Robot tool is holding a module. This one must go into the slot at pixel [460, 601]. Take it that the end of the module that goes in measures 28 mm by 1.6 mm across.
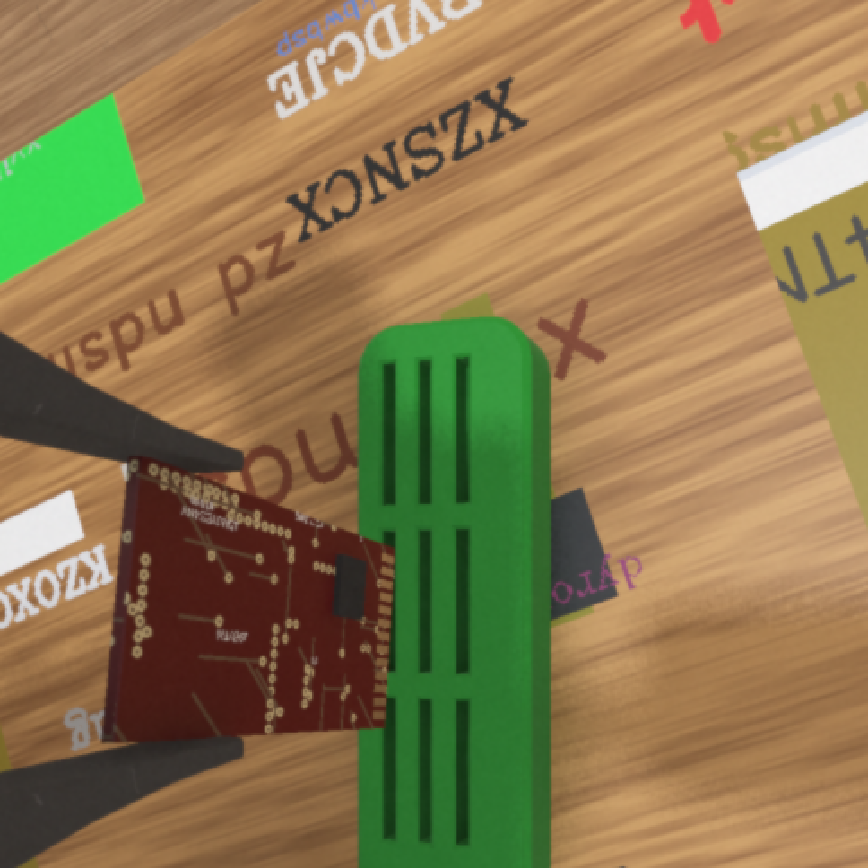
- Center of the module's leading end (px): [385, 637]
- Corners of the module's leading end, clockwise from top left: [386, 548], [395, 548], [385, 727], [375, 727]
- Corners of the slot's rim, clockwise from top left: [454, 528], [467, 528], [467, 674], [454, 674]
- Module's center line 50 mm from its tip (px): [131, 597]
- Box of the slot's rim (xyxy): [454, 528, 467, 674]
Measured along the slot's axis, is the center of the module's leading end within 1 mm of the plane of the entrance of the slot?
No
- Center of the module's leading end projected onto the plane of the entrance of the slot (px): [479, 630]
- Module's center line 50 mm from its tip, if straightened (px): [126, 656]
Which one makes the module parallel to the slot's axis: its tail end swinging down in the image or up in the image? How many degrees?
Down, 6.6 degrees
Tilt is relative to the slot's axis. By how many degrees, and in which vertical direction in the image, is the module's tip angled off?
6.6° down
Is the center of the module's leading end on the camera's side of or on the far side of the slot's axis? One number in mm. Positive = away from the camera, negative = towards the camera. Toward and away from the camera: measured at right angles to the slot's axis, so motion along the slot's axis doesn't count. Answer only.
-3.7
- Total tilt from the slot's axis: 6.6 degrees
